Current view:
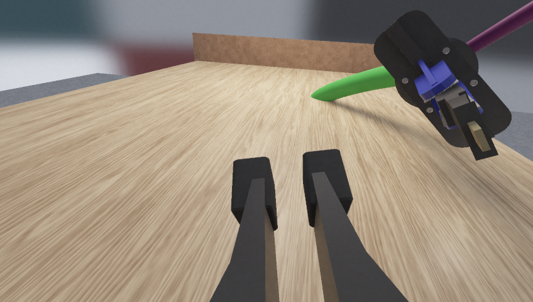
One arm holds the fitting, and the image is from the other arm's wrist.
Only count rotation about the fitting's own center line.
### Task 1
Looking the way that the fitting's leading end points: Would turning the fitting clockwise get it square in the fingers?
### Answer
Yes
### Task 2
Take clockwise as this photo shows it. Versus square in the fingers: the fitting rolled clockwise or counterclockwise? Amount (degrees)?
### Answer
Clockwise, 12.6°
